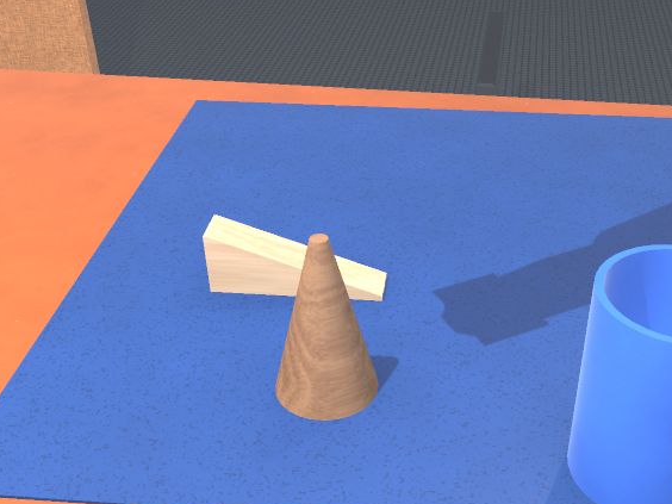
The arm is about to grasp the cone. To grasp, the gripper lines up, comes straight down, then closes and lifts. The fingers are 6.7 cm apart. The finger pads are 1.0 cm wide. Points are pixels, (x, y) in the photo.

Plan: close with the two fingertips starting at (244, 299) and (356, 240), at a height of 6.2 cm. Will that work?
No
